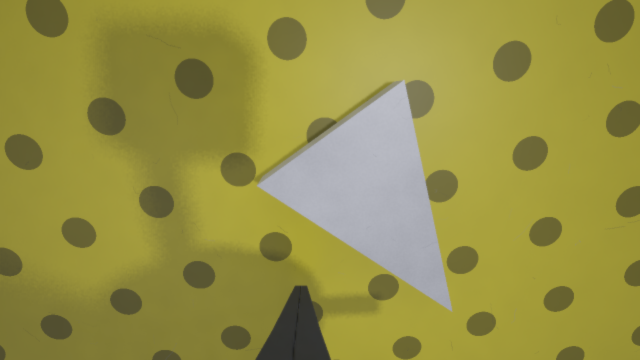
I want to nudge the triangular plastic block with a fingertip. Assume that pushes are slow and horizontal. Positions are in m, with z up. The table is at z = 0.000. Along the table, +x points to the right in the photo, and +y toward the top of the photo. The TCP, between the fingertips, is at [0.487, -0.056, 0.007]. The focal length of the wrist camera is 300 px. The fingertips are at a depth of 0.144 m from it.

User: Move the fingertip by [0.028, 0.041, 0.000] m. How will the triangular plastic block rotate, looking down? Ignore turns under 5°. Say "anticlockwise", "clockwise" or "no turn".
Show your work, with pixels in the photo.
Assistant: The push goes from [301, 289] to [361, 210].
In the photo, it goes mostly up.
The center of mass is at [371, 196].
The push's line passes through the center of mass.
Pushing up, through the center of mass, slides it with almost no turn.
Answer: no turn

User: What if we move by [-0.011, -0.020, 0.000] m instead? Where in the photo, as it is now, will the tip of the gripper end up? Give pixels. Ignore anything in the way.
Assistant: [279, 324]
